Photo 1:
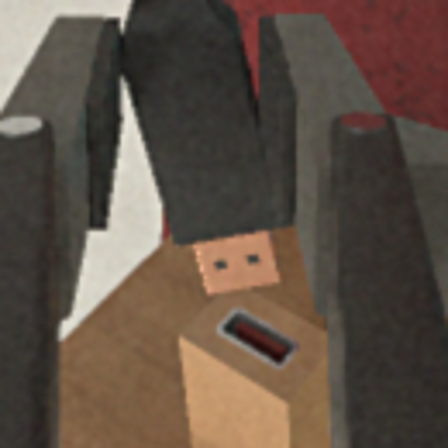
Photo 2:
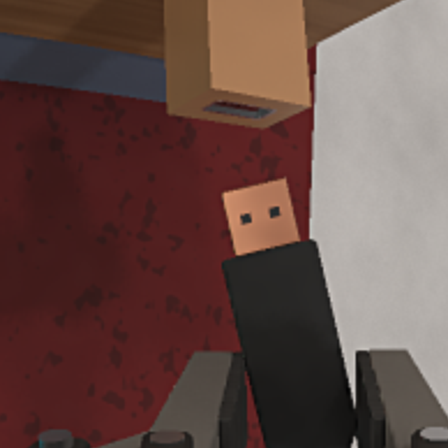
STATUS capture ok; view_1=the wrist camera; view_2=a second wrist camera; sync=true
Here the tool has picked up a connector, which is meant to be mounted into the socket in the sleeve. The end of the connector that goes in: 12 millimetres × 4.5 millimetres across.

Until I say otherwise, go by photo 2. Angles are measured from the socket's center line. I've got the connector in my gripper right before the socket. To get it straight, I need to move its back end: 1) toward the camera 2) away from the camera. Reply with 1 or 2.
1
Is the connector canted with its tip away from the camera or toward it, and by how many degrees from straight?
Tip toward the camera, 8°
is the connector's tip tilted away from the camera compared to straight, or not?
no
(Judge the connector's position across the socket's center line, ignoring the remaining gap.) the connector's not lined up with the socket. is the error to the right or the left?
to the right
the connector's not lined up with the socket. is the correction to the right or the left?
to the left
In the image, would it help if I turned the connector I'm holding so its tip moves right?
Yes
